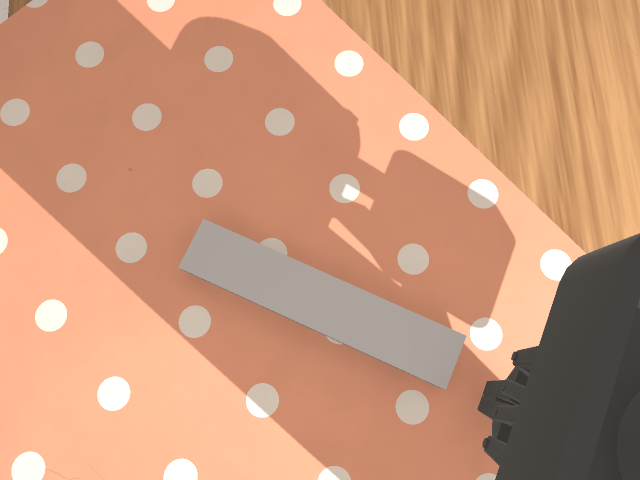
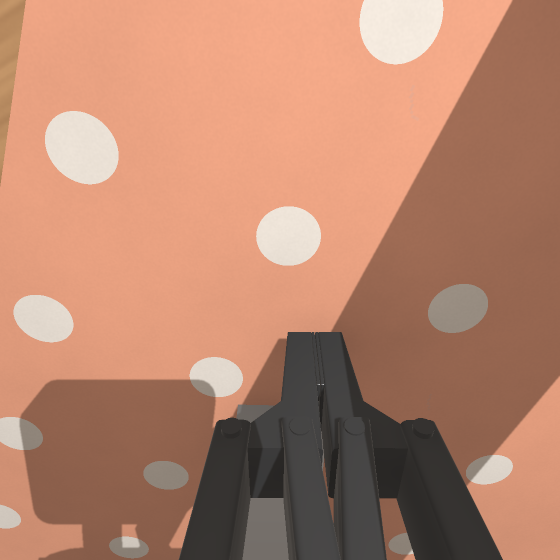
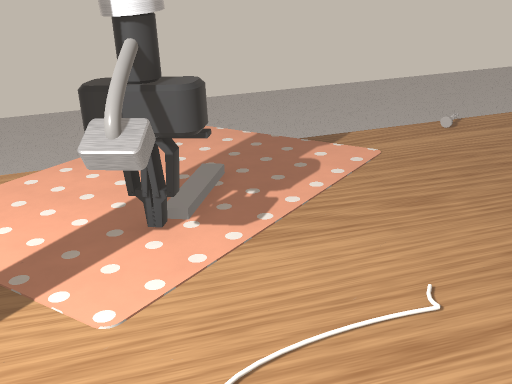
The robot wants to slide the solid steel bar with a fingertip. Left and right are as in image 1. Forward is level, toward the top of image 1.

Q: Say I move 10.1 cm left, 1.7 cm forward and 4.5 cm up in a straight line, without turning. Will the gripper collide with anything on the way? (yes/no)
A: no
